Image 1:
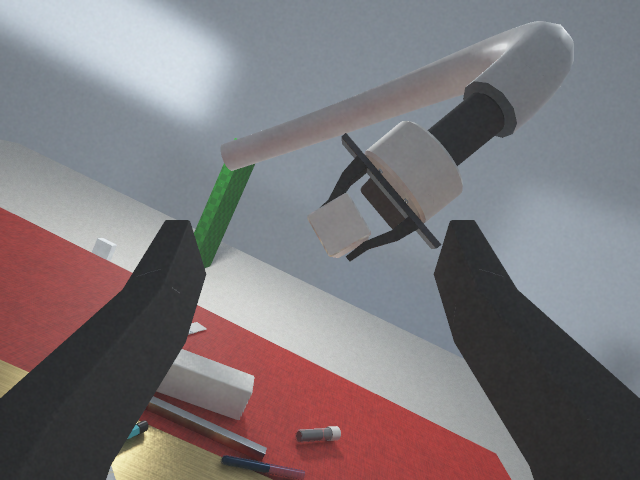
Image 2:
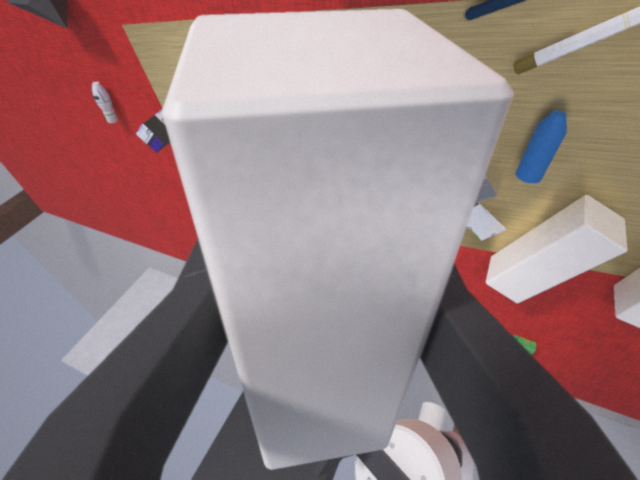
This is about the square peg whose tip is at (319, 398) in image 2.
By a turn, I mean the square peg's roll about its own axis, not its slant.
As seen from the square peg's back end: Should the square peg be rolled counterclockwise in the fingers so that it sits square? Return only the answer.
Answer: No
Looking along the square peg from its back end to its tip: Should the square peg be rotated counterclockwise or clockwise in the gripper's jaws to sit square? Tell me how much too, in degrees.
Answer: Clockwise, 9°
